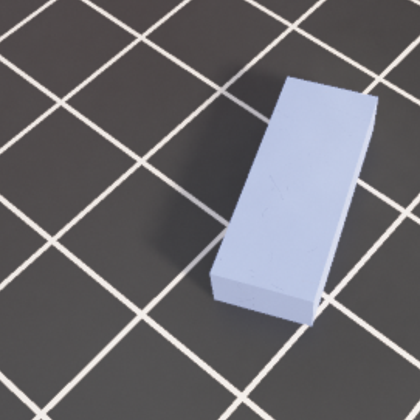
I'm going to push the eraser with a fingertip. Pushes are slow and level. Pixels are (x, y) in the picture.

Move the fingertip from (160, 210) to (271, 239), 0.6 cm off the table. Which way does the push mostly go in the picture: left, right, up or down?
right

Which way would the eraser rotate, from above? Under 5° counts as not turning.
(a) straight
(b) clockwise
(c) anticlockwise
c
